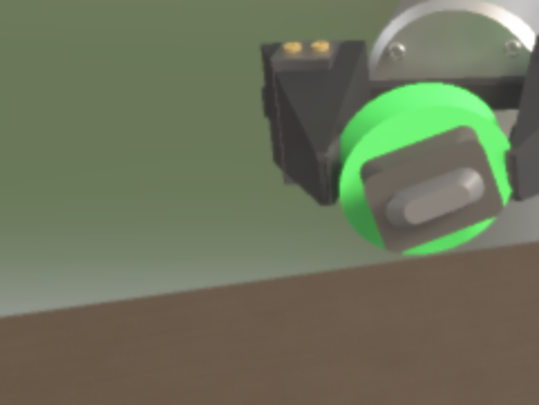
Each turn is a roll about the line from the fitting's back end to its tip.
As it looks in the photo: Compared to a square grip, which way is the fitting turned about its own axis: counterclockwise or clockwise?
Counterclockwise
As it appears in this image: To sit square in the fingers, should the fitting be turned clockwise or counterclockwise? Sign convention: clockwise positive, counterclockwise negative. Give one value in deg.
16
